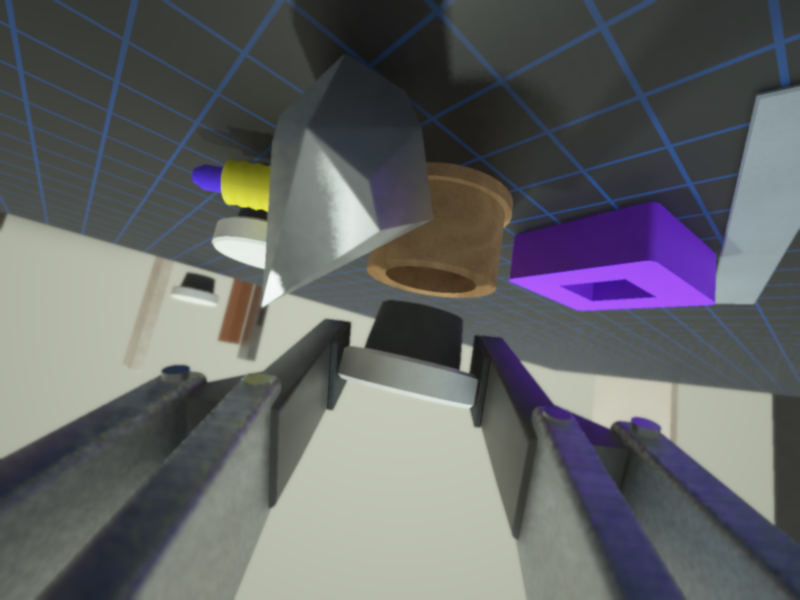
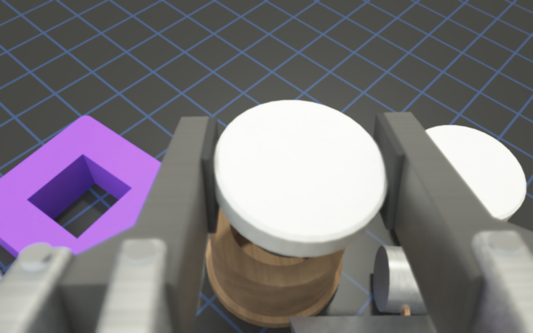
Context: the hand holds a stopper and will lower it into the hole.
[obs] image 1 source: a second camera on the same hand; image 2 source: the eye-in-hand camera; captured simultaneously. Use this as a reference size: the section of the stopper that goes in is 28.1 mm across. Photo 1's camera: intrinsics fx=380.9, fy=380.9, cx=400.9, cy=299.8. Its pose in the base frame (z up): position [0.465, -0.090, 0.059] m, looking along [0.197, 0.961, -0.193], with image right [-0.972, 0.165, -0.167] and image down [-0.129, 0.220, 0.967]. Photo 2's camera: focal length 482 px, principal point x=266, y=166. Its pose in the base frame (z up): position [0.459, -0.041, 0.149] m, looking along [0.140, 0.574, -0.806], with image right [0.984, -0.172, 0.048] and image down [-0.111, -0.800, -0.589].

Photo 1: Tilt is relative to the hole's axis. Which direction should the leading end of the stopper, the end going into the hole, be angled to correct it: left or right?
left

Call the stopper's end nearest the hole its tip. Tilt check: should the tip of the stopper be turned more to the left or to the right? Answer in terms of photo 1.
left

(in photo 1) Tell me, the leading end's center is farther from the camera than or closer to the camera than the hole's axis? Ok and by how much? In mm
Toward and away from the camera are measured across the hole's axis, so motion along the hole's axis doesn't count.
5.2 mm closer

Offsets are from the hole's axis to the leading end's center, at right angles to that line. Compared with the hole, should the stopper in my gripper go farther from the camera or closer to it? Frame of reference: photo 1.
It should go farther from the camera.

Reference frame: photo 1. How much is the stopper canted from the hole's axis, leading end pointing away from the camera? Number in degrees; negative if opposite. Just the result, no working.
0
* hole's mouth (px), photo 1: x=430, y=281
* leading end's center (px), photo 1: x=422, y=312
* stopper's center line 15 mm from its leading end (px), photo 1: x=410, y=361
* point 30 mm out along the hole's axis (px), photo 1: x=415, y=375
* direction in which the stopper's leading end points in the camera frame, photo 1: [0.23, -0.96, 0.19]
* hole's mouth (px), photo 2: x=279, y=219
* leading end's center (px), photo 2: x=287, y=214
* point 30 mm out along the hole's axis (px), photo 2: x=288, y=156
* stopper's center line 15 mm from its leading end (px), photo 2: x=296, y=182
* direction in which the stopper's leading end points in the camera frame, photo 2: [-0.11, 0.59, 0.80]
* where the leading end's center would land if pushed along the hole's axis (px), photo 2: x=284, y=235
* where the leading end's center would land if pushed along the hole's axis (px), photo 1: x=427, y=276
